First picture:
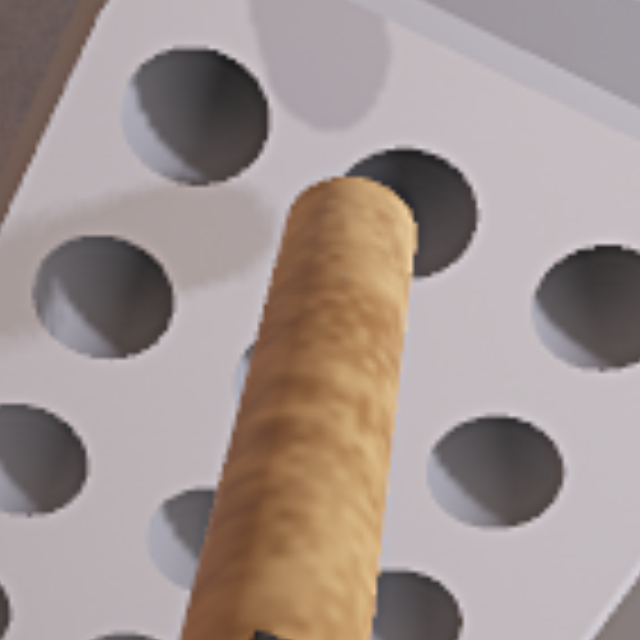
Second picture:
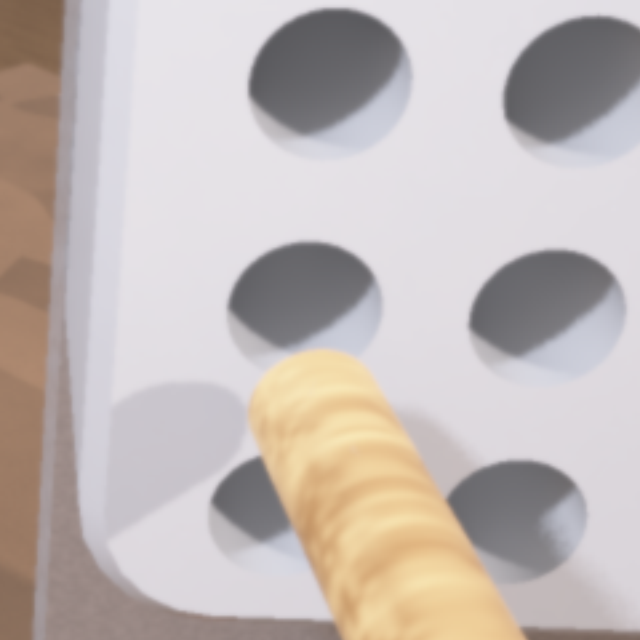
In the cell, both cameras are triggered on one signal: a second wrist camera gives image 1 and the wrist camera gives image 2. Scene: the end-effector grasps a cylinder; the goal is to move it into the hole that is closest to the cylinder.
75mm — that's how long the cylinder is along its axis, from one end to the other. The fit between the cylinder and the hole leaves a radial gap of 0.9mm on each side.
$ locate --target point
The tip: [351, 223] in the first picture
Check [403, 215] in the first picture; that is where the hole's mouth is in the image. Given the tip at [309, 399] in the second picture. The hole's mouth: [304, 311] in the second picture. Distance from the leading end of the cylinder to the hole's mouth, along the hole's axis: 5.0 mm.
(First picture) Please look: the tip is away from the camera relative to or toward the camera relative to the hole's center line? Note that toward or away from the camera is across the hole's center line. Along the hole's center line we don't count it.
toward
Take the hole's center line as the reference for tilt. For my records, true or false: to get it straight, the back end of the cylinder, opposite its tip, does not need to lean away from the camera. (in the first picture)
True
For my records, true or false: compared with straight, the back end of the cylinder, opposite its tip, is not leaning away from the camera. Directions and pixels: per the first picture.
False
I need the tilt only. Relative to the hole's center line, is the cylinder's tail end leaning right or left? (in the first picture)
left
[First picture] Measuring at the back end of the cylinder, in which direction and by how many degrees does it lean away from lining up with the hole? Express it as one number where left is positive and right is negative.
+4°
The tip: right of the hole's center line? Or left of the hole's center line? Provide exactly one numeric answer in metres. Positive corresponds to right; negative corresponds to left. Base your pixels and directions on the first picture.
-0.0037
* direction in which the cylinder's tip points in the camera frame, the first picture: [0.11, -0.46, 0.88]
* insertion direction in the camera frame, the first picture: [0.04, -0.38, 0.92]
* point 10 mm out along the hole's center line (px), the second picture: [328, 383]
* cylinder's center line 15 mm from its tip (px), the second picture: [375, 530]
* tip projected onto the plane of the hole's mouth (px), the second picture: [298, 362]
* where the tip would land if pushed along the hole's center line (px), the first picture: [354, 191]
